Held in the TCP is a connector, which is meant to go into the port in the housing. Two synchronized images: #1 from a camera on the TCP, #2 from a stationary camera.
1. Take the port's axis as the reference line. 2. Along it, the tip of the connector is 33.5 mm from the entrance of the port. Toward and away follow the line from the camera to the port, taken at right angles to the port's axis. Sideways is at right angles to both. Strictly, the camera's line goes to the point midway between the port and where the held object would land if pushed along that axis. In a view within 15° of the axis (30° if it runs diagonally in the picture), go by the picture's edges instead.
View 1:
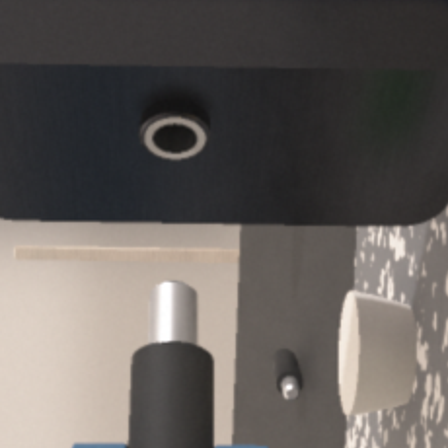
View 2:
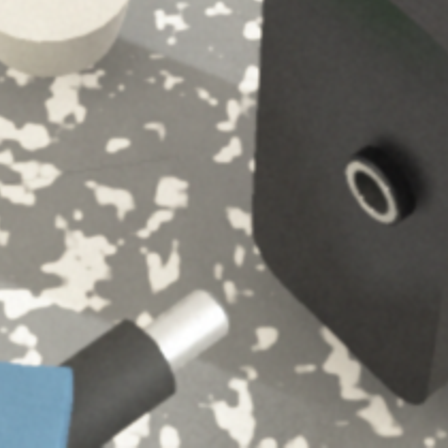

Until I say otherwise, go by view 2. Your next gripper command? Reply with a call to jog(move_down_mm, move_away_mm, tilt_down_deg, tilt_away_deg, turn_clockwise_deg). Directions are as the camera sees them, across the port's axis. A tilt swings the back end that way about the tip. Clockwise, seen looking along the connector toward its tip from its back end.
jog(-0.6, -0.1, 0, 0, 0)
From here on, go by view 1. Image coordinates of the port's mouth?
[174, 138]
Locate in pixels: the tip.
[173, 289]
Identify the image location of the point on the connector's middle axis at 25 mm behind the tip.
[171, 421]
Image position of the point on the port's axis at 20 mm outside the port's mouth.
[173, 226]
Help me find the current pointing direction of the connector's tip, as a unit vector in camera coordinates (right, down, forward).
[0.02, -0.90, 0.44]
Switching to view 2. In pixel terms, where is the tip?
[216, 308]
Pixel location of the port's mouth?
[371, 192]
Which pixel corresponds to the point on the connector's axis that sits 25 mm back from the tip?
[92, 397]
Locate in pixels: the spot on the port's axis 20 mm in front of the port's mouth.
[278, 258]
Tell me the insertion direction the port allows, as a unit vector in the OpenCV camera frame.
[0.78, -0.46, 0.42]
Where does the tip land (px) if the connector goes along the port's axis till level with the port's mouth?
[373, 195]
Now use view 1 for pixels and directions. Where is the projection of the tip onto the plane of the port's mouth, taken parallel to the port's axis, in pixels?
[176, 136]
